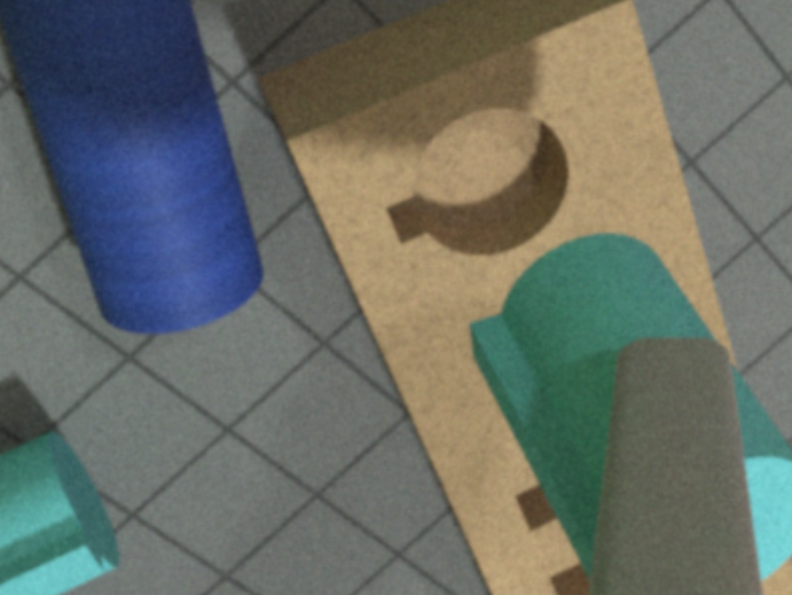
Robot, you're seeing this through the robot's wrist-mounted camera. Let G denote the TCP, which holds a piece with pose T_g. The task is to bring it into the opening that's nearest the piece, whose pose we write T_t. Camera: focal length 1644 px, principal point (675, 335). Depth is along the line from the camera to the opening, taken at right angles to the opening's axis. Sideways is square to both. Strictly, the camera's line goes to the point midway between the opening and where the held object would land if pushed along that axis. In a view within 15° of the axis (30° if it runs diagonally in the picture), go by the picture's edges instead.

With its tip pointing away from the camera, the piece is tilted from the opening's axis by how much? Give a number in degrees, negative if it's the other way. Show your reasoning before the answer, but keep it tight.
Tip at (584, 306)
10 mm back along its center line: (625, 374)
If it were straight, that would be at (621, 361)
The difference has a component of 13.7 px away from the camera
At about 8.77 px/mm, that's 13.7 / 8.77 = 1.6 mm
Its back end leans asin(1.6 / 10) = 9° that way, so its tip points toward the camera
Answer: -9

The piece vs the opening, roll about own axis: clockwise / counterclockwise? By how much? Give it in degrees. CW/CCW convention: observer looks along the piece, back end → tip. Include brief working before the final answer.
Across its tip, its midline runs from (485, 336) to (679, 278)
Matched to the opening, that would run from (488, 350) to (677, 264)
So it's rolled about 11° clockwise
Answer: 11° clockwise

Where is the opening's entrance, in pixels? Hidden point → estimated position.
(491, 183)

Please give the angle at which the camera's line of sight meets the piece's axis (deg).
45

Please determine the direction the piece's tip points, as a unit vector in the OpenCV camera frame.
[-0.41, -0.62, 0.67]

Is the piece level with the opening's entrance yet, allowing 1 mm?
no

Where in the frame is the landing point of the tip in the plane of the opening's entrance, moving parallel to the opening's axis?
(499, 183)

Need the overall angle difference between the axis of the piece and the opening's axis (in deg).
9
